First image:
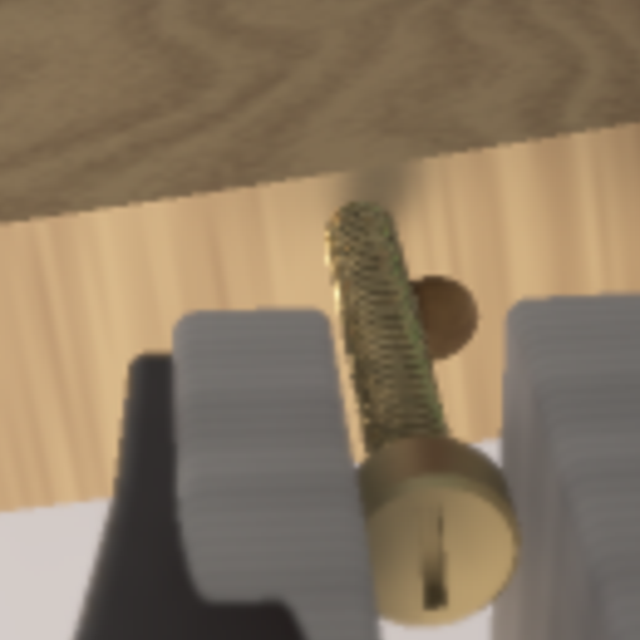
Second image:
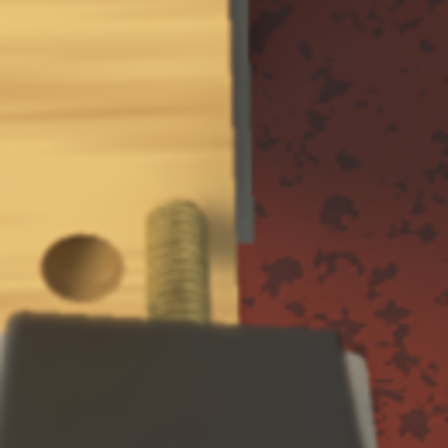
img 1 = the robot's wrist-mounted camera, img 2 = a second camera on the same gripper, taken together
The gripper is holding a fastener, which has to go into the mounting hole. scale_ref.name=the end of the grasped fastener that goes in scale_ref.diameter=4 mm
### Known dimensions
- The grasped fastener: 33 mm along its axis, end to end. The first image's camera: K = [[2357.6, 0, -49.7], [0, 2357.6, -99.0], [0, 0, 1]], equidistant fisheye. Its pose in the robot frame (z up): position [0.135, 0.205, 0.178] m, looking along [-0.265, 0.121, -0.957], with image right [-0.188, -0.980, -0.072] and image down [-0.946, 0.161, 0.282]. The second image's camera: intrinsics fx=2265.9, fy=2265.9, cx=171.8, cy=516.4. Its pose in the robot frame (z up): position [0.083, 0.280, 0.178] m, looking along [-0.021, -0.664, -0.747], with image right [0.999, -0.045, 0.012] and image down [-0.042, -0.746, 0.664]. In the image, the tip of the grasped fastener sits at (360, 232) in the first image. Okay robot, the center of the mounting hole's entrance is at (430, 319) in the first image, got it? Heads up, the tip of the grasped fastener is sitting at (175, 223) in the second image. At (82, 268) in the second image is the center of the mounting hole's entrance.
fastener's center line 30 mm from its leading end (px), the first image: (424, 522)
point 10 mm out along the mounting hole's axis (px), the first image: (452, 406)
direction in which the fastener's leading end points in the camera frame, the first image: [0.07, -0.28, 0.96]
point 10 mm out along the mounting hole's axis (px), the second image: (79, 367)
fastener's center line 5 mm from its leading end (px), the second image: (177, 270)
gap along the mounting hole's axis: 0.0002 m
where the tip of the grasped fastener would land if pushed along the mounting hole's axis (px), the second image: (175, 221)
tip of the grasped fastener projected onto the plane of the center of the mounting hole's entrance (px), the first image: (359, 231)
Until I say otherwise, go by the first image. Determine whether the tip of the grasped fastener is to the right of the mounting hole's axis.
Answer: no
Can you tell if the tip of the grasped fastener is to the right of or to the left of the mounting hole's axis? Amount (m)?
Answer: left, 0.0027 m
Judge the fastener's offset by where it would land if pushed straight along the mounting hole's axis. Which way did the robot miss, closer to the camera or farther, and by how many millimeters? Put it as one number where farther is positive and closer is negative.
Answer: -6.2 mm
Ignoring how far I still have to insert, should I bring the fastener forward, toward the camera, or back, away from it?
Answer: I should bring it back.
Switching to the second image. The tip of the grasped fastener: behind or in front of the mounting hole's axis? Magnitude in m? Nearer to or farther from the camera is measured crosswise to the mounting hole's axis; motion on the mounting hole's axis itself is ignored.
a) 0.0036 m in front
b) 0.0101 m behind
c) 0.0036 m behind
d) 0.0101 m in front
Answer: a
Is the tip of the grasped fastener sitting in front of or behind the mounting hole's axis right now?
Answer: in front
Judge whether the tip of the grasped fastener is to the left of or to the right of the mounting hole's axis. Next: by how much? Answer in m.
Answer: right, 0.0058 m
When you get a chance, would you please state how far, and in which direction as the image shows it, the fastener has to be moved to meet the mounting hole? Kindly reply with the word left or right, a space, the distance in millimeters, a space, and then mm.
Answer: left 5.8 mm
